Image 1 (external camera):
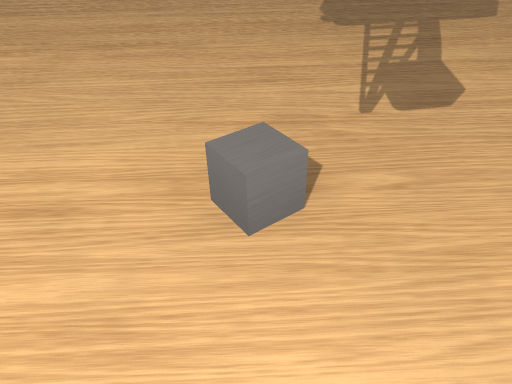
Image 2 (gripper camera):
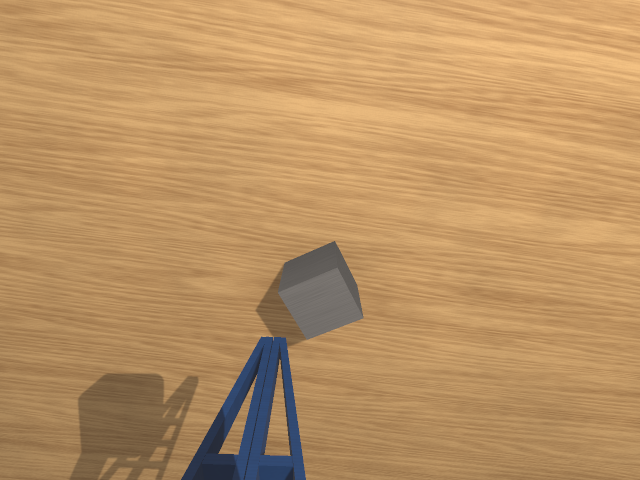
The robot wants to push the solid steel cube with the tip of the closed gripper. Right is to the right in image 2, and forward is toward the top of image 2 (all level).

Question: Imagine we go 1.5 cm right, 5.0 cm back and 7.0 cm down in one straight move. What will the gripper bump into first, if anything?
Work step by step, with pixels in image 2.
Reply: Path of the gripper's tip: (273, 344) to (327, 327)
Height above the table: 12.4 cm to 5.4 cm
Nothing is in the way.
Answer: Nothing
